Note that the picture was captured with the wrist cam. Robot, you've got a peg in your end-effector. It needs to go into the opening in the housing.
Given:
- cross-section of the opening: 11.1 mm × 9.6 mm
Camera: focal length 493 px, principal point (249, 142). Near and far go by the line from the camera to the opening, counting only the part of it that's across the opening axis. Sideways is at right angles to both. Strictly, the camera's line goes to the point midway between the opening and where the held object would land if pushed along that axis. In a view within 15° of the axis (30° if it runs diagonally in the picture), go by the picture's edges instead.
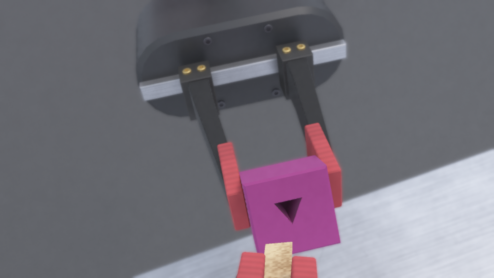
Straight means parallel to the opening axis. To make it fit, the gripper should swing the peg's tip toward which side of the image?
Left

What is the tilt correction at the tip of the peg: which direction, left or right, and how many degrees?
Left, 11.2°

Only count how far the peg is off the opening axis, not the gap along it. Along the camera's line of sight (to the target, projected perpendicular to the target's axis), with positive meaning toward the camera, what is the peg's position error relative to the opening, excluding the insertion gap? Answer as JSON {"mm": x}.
{"mm": -3}

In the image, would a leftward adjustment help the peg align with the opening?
No

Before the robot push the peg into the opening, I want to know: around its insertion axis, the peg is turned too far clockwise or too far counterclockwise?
Too far clockwise

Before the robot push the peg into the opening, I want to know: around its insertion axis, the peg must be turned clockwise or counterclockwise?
Counterclockwise

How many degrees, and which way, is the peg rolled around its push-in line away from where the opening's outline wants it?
3.9° clockwise.
